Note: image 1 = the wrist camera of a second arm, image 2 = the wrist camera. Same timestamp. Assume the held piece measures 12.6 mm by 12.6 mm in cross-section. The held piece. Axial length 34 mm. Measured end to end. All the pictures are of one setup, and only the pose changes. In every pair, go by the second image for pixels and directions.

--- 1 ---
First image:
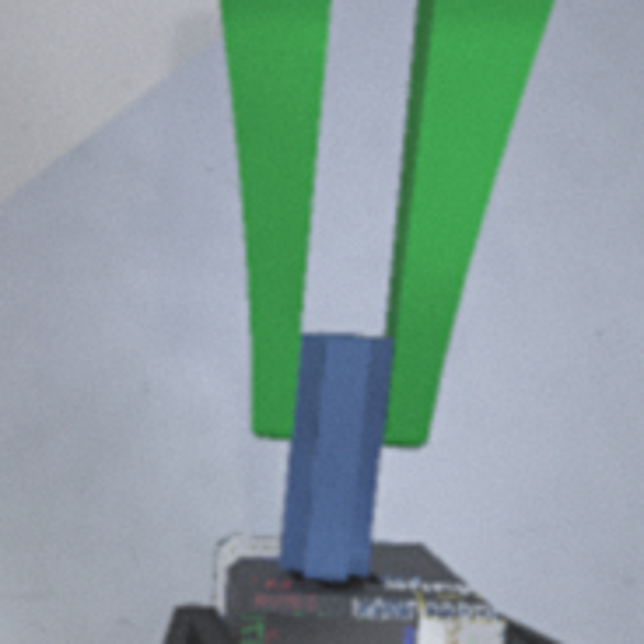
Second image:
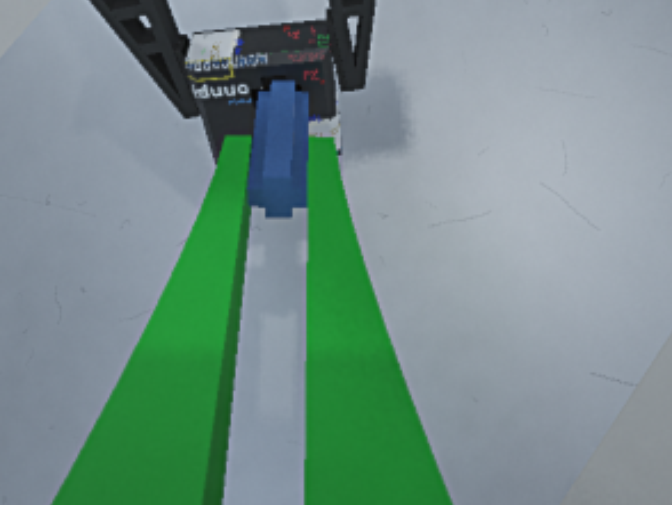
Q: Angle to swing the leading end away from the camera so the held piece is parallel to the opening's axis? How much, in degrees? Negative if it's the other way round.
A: 0
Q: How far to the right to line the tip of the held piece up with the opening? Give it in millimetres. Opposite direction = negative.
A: -1.9
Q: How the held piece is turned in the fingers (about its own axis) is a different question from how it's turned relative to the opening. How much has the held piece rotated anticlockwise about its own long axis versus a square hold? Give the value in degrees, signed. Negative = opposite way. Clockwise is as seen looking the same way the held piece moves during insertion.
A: 0
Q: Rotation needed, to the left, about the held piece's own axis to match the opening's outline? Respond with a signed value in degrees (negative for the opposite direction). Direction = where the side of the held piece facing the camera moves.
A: +7

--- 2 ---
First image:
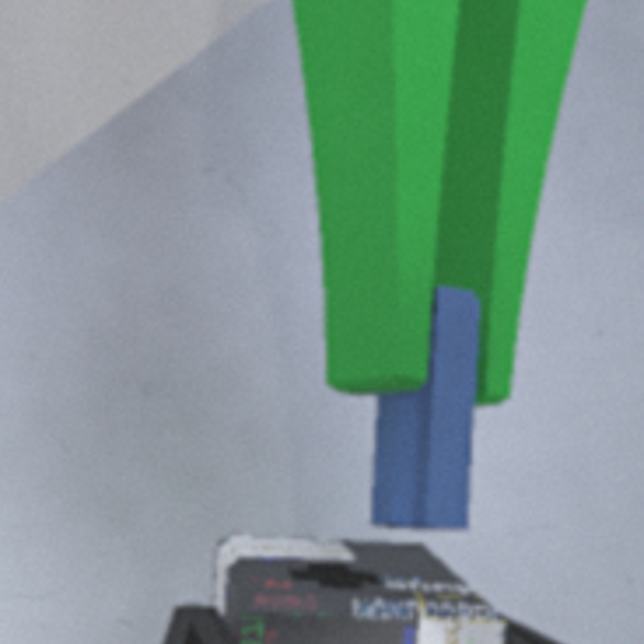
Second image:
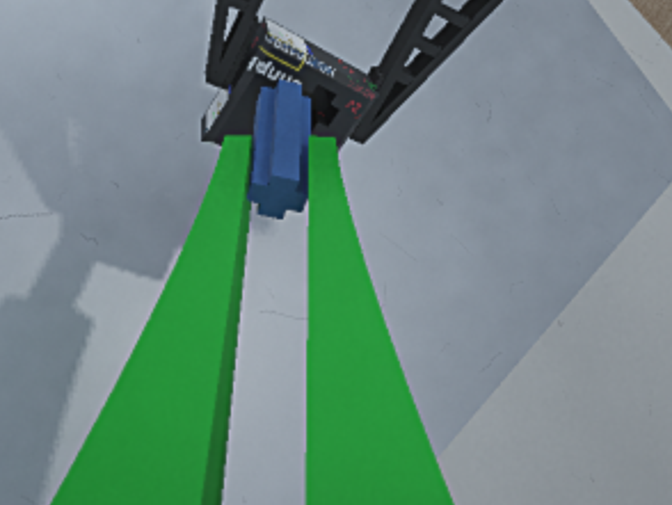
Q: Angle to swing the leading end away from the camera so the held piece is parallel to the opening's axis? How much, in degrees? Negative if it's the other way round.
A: +10
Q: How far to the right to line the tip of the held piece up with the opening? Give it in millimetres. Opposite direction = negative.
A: +7.1
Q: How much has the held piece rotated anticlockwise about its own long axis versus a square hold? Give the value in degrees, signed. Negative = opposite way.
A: -17
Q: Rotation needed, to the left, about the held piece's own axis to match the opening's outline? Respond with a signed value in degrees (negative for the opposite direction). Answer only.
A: -16

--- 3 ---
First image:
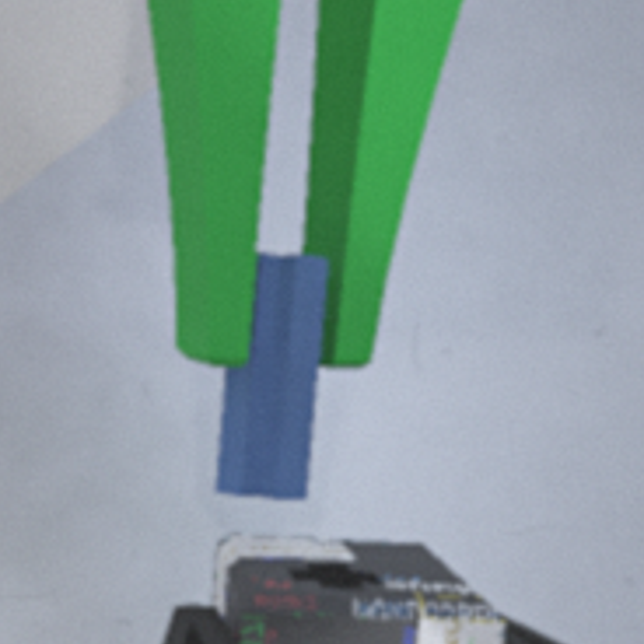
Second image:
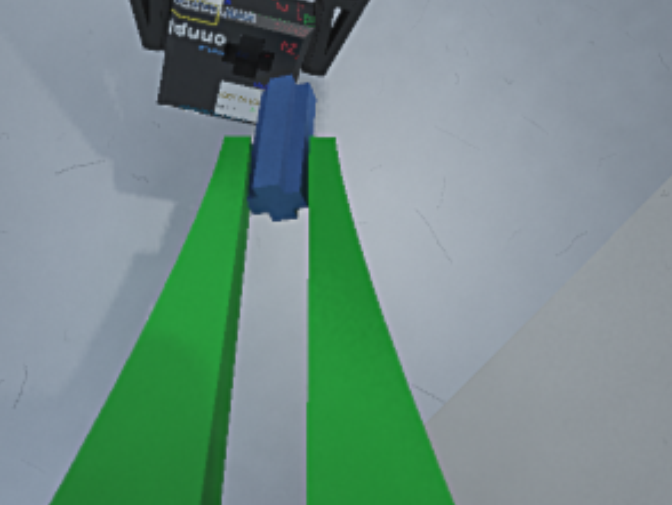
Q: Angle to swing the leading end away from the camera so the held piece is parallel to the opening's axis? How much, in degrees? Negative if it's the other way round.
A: +7
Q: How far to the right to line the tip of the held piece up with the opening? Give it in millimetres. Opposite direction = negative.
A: -11.4
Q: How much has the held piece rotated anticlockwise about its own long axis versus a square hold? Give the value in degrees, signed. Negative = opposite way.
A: +18
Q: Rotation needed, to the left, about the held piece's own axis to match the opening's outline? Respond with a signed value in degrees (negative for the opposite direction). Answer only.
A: -33
